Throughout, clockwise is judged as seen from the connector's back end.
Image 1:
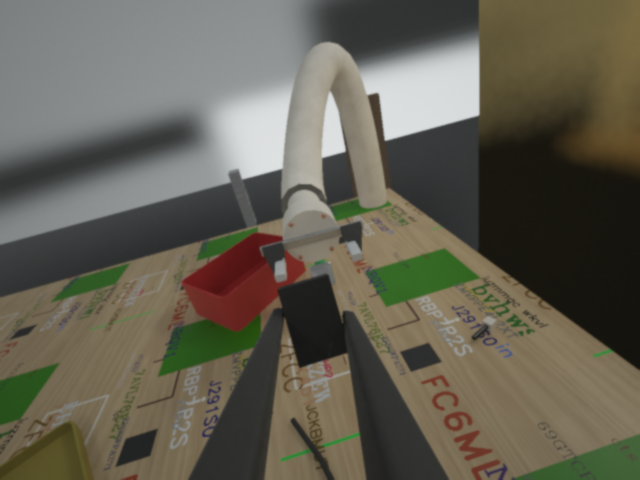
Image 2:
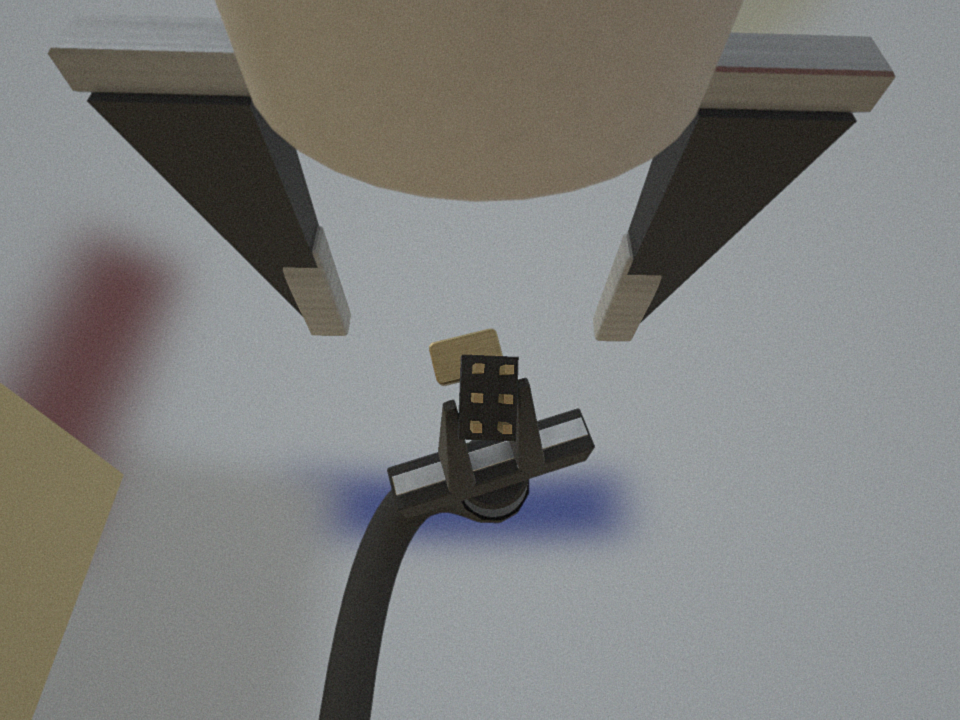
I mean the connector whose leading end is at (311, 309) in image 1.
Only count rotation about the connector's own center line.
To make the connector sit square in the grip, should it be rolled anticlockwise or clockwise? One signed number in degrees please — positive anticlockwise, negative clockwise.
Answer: -19.0

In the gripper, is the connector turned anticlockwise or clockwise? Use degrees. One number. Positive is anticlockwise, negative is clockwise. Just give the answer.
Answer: 19.0
